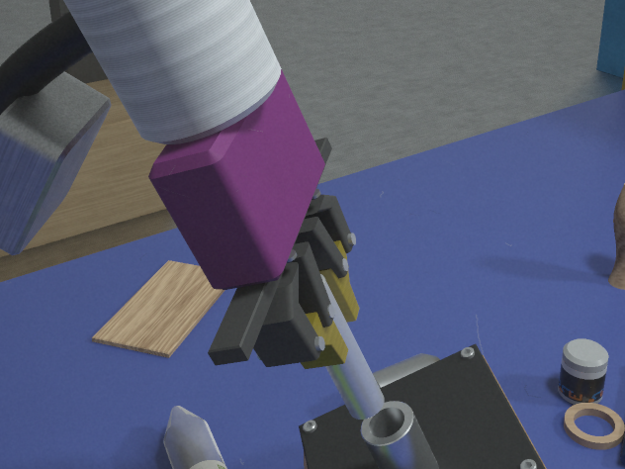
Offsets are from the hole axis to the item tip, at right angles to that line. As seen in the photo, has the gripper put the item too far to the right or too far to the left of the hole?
It has put it too far to the left.
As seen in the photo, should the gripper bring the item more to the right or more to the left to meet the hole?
It should bring it more to the right.
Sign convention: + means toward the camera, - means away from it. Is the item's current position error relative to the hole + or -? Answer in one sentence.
The error is -.
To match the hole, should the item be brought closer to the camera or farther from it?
Closer
